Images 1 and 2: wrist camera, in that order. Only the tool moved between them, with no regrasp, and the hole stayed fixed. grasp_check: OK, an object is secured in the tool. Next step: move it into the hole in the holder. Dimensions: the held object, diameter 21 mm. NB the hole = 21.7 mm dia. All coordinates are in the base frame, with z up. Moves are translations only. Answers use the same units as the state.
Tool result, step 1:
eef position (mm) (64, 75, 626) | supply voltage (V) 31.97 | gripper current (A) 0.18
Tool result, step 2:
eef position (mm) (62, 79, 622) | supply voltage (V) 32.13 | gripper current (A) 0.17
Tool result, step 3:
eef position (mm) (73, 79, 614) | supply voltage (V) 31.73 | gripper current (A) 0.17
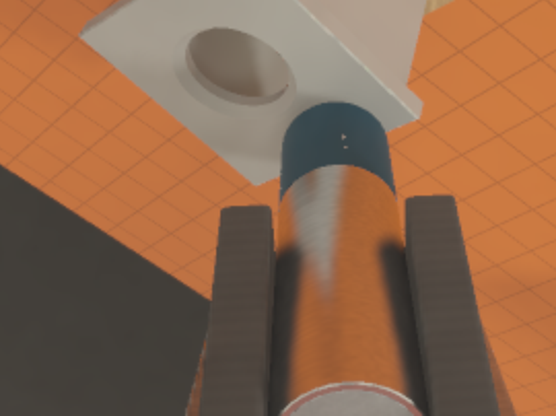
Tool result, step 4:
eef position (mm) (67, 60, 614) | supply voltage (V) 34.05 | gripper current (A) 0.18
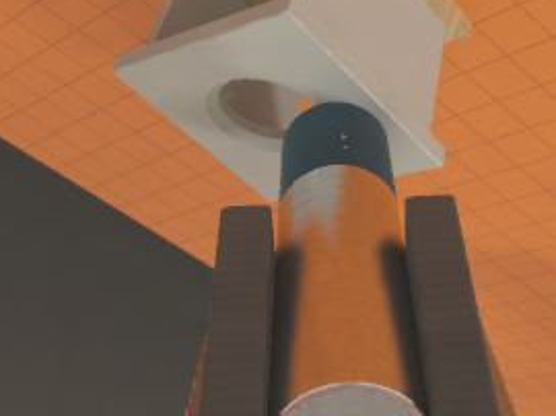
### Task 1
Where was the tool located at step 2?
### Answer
(62, 79, 622)

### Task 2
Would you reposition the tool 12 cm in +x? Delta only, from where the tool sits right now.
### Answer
(120, 0, 0)

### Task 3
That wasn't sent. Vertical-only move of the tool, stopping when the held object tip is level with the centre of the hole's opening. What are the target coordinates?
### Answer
(67, 60, 609)
